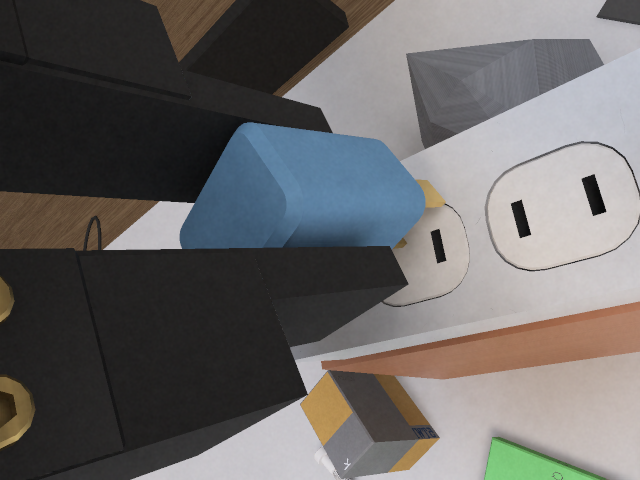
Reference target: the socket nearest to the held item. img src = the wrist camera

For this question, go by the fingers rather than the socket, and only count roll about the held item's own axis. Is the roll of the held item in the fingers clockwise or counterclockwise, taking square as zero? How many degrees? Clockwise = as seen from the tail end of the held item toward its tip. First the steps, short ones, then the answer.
Across its tip, its midline runs from [407, 203] to [424, 225]
Square in the fingers, that would run from [409, 202] to [423, 227]
So it's rolled about 10° counterclockwise
So: counterclockwise, 10°

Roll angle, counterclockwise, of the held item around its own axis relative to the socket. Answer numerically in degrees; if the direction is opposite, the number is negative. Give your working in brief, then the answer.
Across its tip, its midline runs from [407, 203] to [424, 225]
Matched to the socket, that would run from [411, 200] to [420, 228]
So it's rolled about 24° counterclockwise
So: 24

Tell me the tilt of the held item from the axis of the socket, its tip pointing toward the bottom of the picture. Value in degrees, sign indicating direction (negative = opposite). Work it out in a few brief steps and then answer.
Tip at [416, 214]
30 mm back along its center line: [319, 218]
If it were straight, that would be at [321, 186]
The difference has a component of 32.3 px toward the bottom of the picture
At about 5.88 px/mm, that's 32.3 / 5.88 = 5.5 mm
Its tail end leans asin(5.5 / 30) = 11° that way, so its tip points toward the top of the picture
So: -11
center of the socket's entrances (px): [412, 254]
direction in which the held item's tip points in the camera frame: [0.70, -0.06, 0.72]
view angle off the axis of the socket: 33°
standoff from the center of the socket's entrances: 1.4 mm
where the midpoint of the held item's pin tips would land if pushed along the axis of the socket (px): [419, 215]
